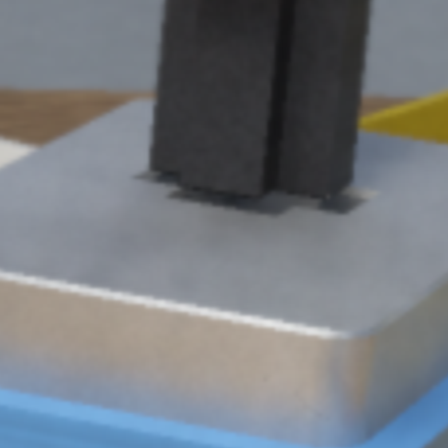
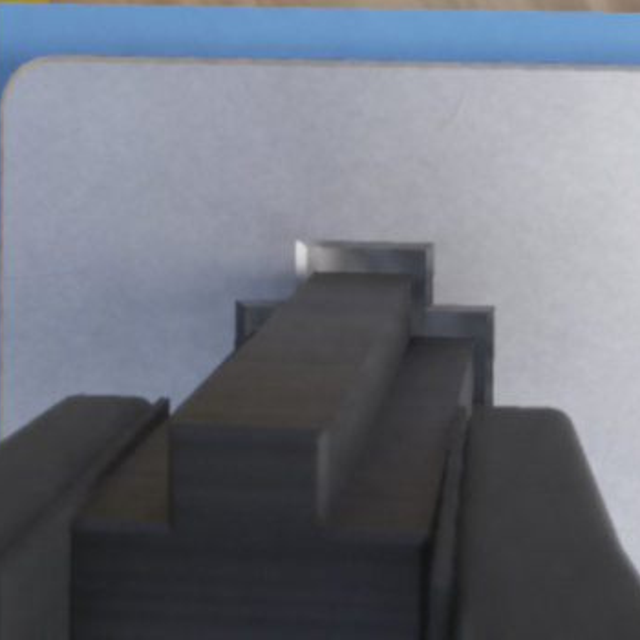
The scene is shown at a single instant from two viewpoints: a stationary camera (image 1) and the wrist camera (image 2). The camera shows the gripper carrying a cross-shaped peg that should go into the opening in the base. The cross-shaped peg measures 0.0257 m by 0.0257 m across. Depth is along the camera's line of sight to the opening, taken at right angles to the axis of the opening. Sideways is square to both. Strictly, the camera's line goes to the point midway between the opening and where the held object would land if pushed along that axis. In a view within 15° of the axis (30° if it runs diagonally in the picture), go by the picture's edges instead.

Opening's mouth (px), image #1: (256, 185)
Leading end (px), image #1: (250, 179)
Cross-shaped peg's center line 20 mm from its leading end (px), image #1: (264, 36)
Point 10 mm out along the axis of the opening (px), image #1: (263, 114)
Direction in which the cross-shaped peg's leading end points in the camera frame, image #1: [-0.09, 0.96, 0.26]
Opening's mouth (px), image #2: (363, 370)
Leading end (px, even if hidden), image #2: (362, 380)
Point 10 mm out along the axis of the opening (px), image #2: (353, 394)
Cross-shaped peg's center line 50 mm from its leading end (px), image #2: (268, 563)
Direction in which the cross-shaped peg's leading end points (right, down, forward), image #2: [0.07, -0.05, 1.00]
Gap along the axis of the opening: 0.6 mm
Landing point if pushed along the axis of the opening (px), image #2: (363, 379)
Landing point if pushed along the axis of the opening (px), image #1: (249, 183)
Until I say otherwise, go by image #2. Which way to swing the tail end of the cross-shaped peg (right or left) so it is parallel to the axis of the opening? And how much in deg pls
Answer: Right, 1 deg
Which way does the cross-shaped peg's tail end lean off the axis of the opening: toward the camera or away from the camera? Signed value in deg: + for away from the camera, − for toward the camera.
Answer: 1
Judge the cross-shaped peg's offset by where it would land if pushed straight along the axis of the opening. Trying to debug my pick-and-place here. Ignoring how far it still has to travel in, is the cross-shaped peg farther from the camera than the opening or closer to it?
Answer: Farther
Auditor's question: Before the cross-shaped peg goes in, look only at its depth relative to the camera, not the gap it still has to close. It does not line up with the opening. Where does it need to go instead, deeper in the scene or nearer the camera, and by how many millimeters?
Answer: Nearer the camera, 1.0 mm
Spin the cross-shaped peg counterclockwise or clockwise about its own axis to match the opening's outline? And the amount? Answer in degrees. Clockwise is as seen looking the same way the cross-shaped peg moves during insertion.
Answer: 0 deg
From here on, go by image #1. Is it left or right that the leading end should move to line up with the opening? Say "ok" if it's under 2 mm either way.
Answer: ok
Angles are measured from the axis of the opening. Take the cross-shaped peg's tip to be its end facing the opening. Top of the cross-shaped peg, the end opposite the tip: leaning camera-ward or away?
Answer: Away
